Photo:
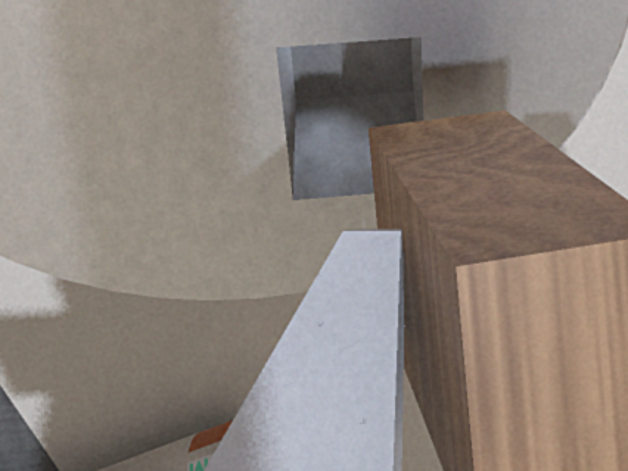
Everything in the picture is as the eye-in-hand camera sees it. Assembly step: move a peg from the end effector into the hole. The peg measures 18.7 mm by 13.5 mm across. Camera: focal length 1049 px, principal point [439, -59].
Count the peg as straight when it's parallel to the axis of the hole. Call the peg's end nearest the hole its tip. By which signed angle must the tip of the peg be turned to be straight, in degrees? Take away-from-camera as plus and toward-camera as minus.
-25°

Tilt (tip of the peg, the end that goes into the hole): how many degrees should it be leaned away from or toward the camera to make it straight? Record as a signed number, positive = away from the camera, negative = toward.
-25°

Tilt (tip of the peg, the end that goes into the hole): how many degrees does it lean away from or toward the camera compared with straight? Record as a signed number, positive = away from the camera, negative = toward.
25°

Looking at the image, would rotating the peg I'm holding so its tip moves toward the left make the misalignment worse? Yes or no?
Yes

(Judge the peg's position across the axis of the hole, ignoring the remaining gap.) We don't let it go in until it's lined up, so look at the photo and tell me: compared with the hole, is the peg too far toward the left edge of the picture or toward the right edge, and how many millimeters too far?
Toward the right edge, 8 mm

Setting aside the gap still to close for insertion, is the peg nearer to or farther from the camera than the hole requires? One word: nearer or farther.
farther

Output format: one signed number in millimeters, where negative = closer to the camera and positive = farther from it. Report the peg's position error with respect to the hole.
5

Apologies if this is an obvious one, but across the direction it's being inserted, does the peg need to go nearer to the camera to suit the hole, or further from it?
nearer
